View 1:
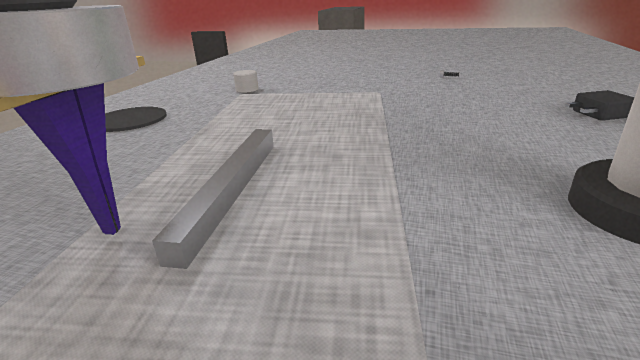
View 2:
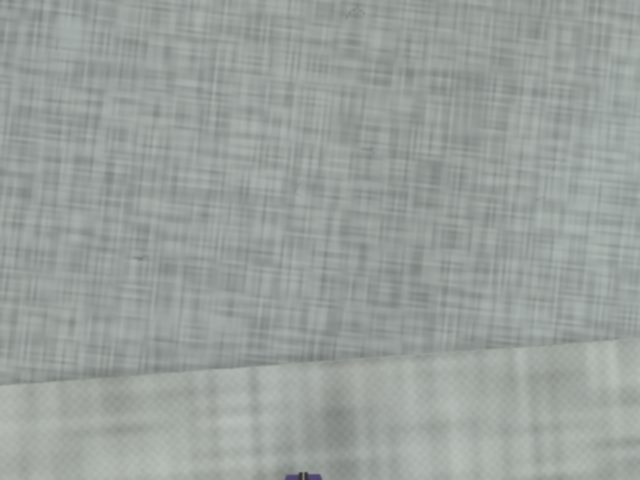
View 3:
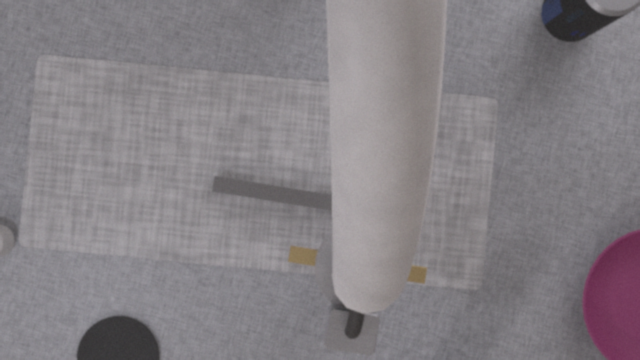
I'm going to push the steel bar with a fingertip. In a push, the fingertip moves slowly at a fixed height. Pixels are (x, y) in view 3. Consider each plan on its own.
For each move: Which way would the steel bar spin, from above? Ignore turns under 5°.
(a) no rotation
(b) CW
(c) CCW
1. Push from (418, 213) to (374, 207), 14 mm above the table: a
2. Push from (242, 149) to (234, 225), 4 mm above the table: c
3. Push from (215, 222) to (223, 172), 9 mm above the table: b
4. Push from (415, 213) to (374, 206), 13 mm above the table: a
